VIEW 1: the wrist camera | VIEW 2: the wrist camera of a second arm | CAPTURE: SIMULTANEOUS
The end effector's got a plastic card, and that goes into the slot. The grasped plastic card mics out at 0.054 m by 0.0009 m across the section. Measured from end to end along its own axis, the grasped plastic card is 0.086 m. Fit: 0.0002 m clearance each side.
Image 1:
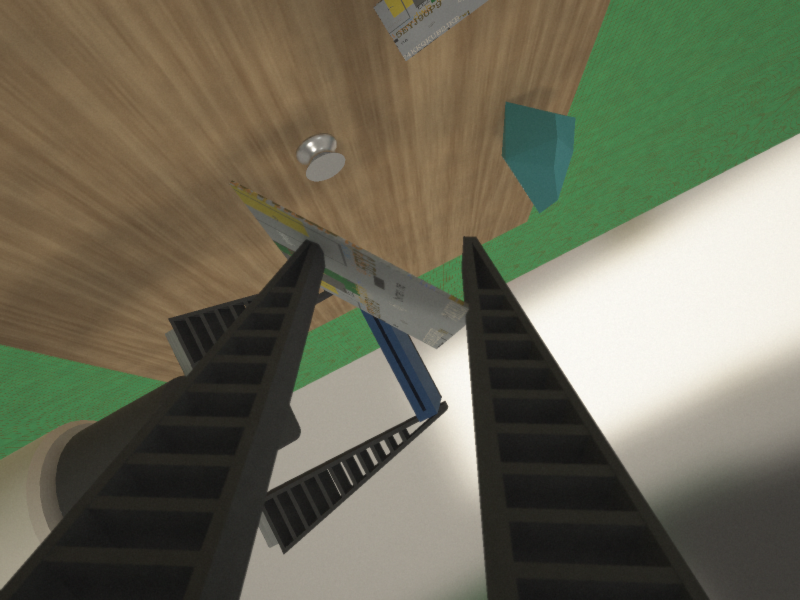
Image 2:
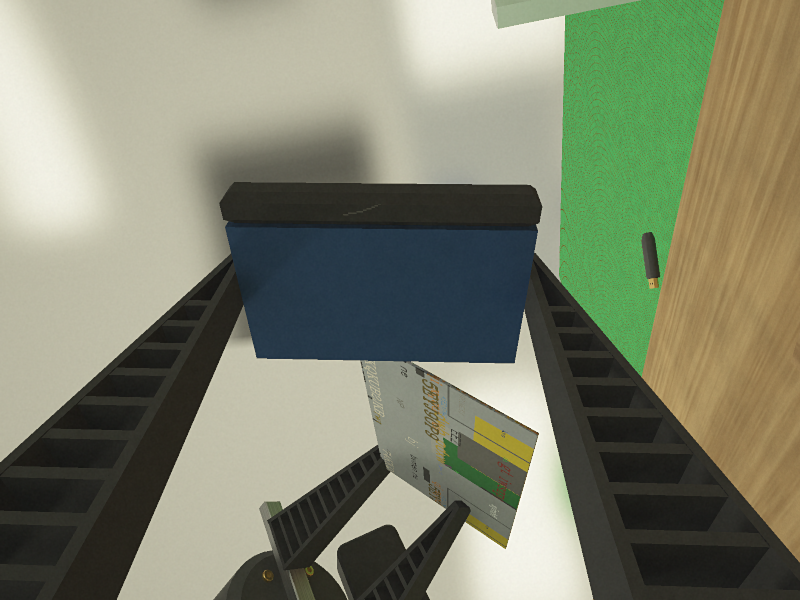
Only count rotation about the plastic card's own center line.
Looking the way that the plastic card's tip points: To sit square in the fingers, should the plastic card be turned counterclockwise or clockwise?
Counterclockwise

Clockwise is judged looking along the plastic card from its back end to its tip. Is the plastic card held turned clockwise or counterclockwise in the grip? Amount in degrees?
Clockwise, 27 degrees

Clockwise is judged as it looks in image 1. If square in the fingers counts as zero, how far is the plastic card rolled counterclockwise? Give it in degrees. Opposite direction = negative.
-27

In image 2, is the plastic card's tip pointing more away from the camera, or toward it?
Toward

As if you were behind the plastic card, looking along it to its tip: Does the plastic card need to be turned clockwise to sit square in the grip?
No
